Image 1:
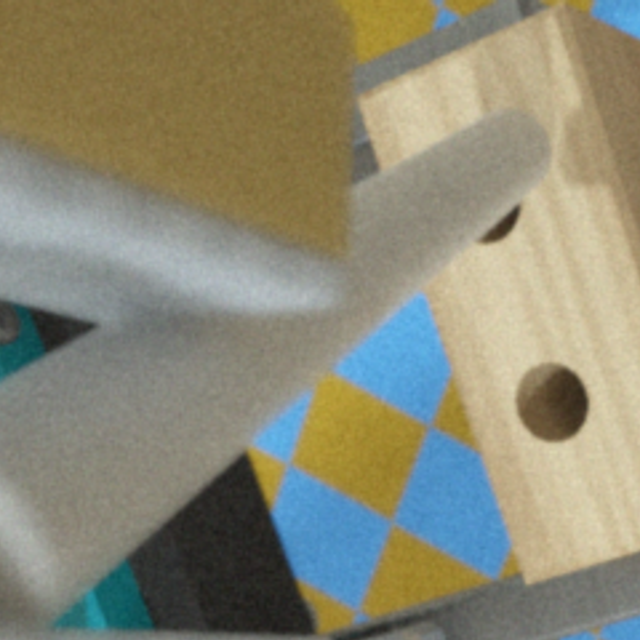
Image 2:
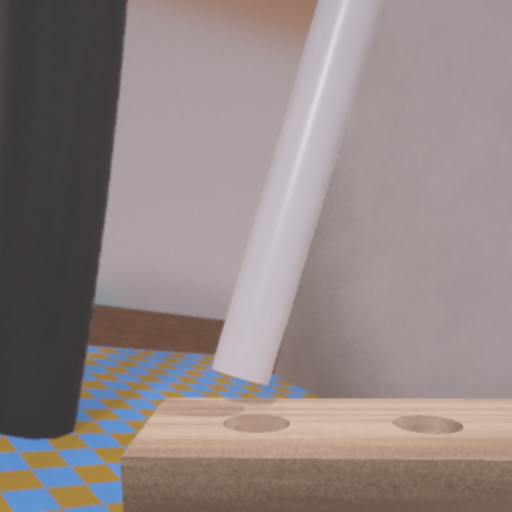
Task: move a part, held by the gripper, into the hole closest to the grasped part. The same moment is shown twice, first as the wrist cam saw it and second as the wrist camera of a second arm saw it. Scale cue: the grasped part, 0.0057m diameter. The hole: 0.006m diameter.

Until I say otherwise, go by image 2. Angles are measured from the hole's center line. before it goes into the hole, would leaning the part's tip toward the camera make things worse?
yes

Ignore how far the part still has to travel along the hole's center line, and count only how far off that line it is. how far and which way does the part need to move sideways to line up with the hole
1.5 mm right

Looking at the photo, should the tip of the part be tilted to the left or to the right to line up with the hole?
To the right.

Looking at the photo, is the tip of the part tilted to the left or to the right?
To the left.

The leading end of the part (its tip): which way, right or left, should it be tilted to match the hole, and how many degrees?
Right, 16.9°

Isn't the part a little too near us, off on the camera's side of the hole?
No
